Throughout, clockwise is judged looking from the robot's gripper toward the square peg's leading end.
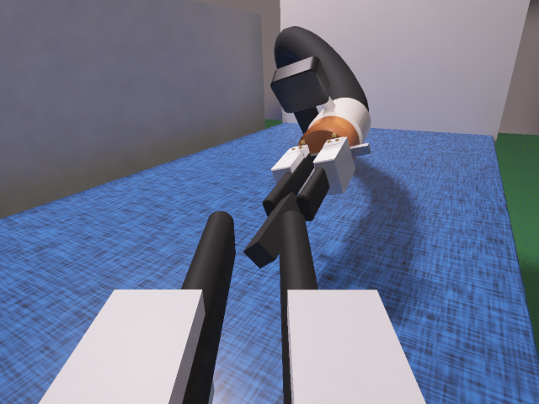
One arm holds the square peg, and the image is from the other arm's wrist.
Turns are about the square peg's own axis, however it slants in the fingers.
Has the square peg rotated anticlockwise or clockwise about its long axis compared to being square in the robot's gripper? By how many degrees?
clockwise, 26.8°
